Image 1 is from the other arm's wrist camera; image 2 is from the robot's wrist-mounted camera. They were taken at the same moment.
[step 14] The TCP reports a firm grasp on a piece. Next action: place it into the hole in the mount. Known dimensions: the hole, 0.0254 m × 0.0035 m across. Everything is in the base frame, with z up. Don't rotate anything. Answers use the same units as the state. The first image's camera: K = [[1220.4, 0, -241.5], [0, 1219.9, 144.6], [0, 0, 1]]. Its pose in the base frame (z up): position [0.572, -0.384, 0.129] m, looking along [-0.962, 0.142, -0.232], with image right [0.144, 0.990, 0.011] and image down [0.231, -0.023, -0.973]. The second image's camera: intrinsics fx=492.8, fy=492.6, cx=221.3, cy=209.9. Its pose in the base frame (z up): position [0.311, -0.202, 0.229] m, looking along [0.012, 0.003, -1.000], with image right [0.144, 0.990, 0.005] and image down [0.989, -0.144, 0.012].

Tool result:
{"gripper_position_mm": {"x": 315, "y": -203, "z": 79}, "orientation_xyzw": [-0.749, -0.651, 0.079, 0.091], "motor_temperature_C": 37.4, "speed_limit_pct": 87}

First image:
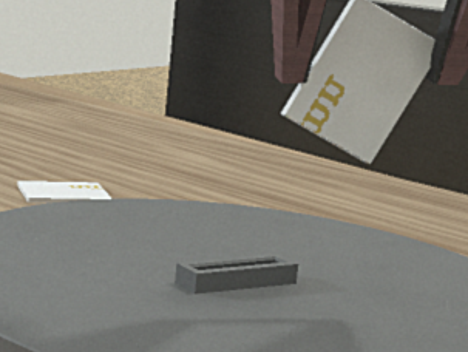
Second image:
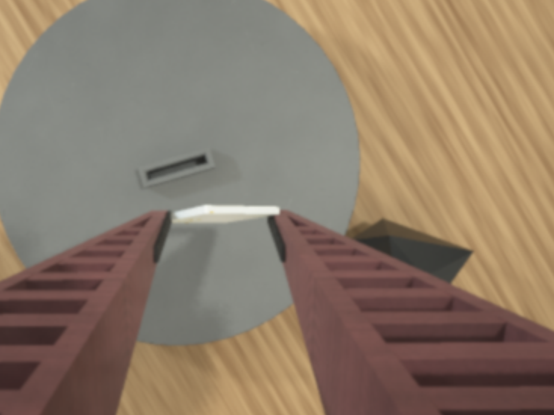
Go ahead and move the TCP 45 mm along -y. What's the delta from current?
{"x": 0, "y": -45, "z": 0}

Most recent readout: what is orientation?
[-0.749, -0.651, 0.079, 0.091]

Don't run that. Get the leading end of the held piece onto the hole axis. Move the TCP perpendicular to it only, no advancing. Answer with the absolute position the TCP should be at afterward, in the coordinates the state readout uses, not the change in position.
{"x": 294, "y": -209, "z": 79}
